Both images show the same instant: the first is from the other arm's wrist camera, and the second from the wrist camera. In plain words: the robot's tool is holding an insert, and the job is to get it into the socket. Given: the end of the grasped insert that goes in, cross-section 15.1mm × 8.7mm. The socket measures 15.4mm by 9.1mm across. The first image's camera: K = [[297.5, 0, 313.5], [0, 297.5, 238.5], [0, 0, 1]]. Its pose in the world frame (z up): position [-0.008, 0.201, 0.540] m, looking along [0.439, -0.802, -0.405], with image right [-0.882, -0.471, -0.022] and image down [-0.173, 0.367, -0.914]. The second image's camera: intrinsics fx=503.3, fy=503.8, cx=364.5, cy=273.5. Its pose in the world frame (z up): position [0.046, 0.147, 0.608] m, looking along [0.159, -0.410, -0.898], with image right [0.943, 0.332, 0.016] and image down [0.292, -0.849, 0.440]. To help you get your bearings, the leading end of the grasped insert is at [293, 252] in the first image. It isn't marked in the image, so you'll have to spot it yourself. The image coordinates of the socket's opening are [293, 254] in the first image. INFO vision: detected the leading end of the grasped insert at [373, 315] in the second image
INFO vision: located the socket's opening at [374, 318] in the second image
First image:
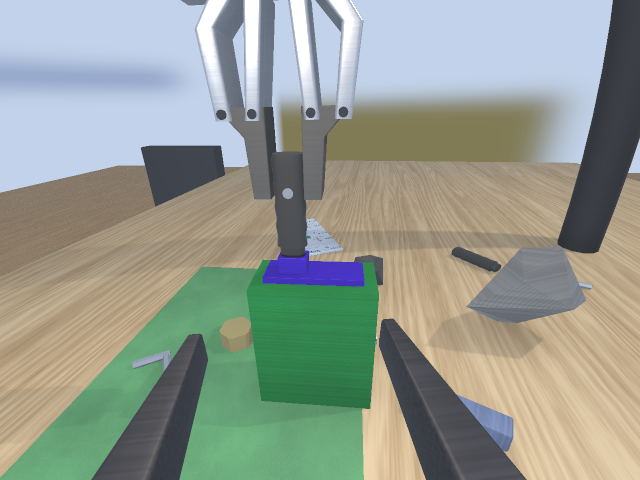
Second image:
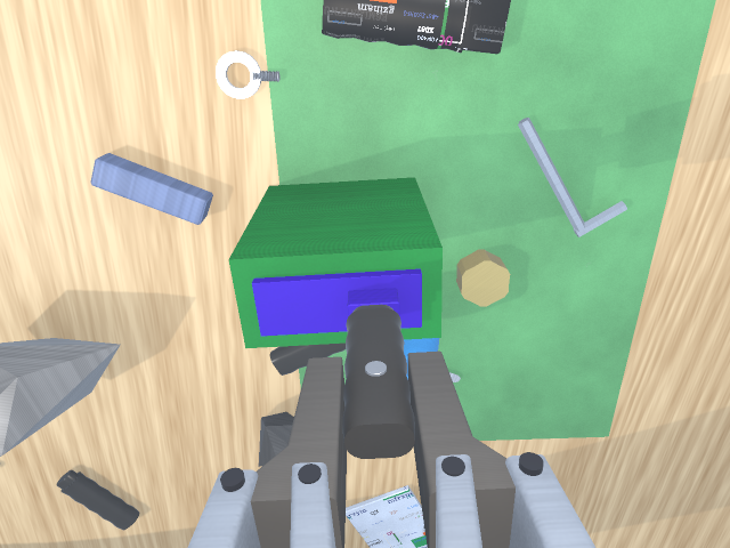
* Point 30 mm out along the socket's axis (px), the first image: [290, 207]
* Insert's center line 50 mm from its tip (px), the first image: [288, 169]
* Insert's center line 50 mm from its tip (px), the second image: [378, 417]
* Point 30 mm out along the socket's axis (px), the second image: [377, 370]
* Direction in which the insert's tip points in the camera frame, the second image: [-0.01, -0.44, 0.90]
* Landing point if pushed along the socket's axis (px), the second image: [373, 311]
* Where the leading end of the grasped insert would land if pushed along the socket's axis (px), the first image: [293, 256]
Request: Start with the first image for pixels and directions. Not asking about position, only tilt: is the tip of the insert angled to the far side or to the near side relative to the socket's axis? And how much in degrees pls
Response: 0°
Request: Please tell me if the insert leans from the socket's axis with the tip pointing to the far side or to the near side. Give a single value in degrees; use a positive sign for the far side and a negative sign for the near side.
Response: 0
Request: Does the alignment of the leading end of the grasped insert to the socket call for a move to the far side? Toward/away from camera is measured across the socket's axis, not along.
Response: Yes
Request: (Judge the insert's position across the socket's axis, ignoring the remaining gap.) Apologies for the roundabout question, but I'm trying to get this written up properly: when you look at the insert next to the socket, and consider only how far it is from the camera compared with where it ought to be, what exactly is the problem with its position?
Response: It's too close to the camera
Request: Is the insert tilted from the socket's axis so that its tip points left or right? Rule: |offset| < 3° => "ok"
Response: ok
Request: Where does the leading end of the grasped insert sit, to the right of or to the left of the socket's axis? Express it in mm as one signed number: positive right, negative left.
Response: -0.3
